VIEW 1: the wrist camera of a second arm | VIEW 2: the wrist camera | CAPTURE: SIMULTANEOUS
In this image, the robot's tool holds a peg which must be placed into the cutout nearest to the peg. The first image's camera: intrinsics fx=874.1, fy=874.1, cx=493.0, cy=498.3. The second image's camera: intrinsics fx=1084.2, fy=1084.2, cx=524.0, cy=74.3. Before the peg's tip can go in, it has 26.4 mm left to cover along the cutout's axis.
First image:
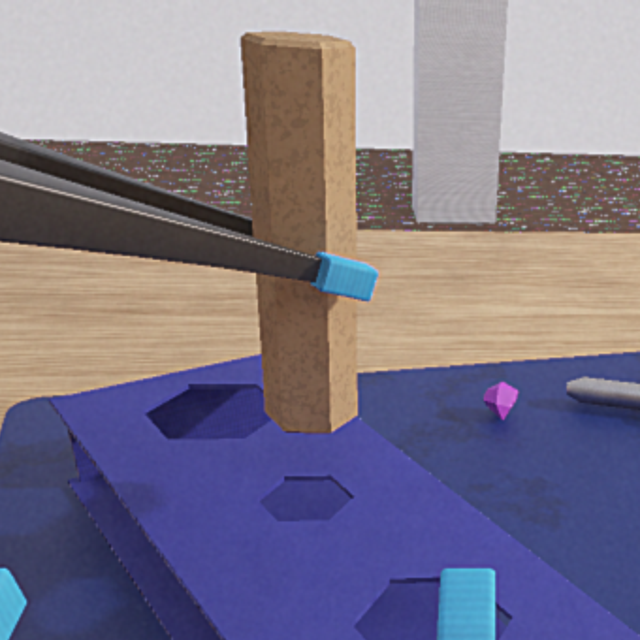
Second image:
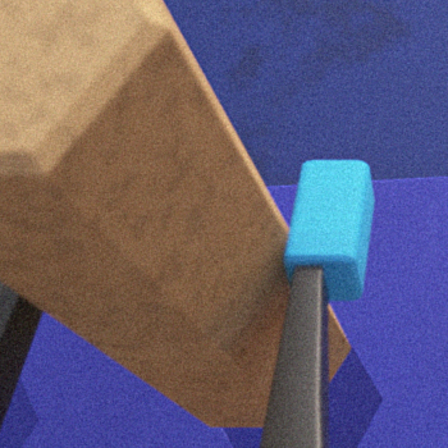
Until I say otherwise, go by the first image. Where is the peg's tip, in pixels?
[311, 417]
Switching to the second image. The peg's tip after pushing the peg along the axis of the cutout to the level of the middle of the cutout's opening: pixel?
[298, 383]
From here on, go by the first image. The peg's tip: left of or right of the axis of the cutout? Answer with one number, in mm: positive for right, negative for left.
+3.2
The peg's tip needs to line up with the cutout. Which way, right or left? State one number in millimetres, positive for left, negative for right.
+3.2
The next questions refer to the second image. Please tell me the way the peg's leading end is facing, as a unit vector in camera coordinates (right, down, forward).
[0.00, 0.46, 0.89]
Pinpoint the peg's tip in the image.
[265, 350]
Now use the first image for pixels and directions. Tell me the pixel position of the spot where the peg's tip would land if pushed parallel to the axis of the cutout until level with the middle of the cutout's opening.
[316, 494]
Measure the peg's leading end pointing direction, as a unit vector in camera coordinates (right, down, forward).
[-0.08, 0.85, 0.53]
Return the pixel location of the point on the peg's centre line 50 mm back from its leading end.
[305, 244]
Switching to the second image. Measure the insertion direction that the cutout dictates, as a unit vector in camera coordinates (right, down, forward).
[0.00, 0.44, 0.90]
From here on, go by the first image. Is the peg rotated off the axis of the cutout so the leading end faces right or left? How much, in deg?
left, 1°
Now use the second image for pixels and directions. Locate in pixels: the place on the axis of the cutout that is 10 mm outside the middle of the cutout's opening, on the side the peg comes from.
[286, 394]
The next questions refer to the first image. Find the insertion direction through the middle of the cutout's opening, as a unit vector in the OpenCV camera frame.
[-0.06, 0.84, 0.53]
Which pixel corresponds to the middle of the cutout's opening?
[305, 497]
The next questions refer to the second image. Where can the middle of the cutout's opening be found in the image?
[297, 404]
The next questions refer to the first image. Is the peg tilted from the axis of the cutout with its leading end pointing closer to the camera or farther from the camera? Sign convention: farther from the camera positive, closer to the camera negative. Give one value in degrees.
0
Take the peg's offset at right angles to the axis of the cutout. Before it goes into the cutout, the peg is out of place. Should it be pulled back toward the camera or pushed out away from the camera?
Pulled back
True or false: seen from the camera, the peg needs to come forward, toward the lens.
True
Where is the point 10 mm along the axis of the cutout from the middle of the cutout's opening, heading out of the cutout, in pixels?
[303, 469]
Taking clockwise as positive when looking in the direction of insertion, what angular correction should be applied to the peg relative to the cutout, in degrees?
-3°
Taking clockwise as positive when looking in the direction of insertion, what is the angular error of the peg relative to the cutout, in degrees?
3°
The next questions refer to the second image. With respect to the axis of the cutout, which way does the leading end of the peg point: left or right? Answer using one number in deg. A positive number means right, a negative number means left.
0
